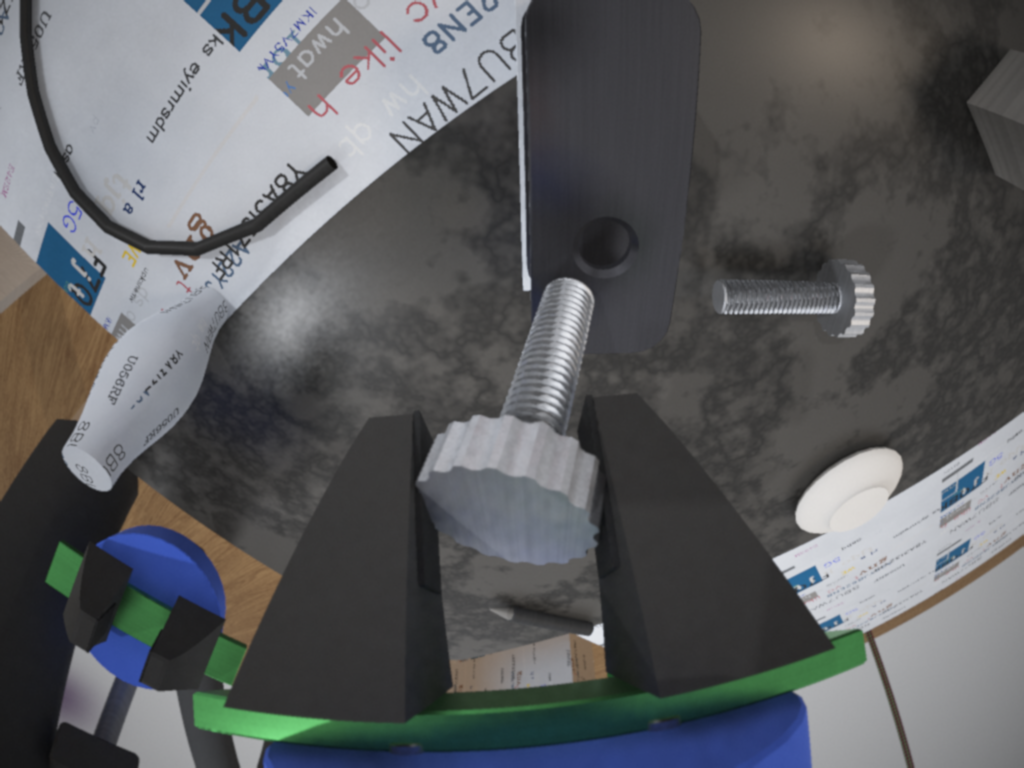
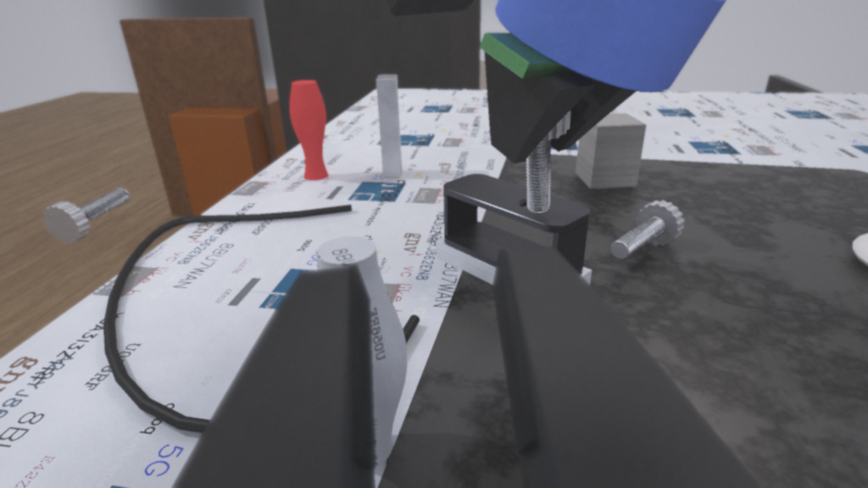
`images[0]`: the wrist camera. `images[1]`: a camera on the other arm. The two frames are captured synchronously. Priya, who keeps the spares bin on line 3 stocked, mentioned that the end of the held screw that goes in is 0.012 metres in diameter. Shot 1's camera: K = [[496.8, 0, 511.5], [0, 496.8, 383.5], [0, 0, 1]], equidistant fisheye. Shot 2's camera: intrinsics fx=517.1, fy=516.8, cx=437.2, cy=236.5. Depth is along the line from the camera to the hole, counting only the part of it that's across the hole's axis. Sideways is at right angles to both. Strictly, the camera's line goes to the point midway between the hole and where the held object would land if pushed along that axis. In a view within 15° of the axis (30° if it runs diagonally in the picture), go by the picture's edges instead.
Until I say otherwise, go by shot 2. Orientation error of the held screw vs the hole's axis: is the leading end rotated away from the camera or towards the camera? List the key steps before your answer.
If it were straight, the held screw would be seen about 67° from end-on
It's seen about 51° from end-on
Its back end leans 67 - 51 = 16° towards the camera, so its leading end points away from the camera
Answer: Away
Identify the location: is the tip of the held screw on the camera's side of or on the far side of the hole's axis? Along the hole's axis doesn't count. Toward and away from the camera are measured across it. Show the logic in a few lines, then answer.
Shot 2: leading end at [538, 206], hole at [531, 203]
Shot 1: leading end at [568, 298], hole at [605, 248]
Let g be the gap along the axis, d the offset away from shot 2's camera, and s the offset to the right in shot 2
s ≈ 3.6 mm
In shot 2 it looks -1.5 mm out along the axis: 0.92 g + 0.38 d = -1.5
In shot 1 it looks -12.3 mm across the axis (right is positive): 0.98 d + 0.19 s = -12.3
Solving: g = 3.8 mm, d = -13.2 mm
Answer: Camera's side
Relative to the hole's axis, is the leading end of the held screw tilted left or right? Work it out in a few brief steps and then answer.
Leading end at [538, 206]
30 mm back along its center line: [538, 158]
If it were straight, that would be at [542, 151]
The difference has a component of 3.4 px left
At about 2.06 px/mm, that's 3.4 / 2.06 = 1.7 mm
Its back end leans asin(1.7 / 30) = 3° that way, so its leading end points right
Answer: Right
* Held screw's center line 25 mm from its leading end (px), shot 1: [547, 373]
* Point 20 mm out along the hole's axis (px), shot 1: [623, 289]
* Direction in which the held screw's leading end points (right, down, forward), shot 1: [0.25, -0.70, 0.67]
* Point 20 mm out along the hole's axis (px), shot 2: [534, 169]
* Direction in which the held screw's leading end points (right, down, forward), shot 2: [0.13, 0.74, 0.66]
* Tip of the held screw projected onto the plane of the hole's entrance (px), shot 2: [537, 213]
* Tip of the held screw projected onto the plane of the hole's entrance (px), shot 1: [567, 290]
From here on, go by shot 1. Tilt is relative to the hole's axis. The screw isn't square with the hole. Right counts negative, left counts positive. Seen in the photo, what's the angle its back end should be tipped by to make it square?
-16°
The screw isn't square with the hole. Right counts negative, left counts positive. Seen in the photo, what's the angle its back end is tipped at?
16°
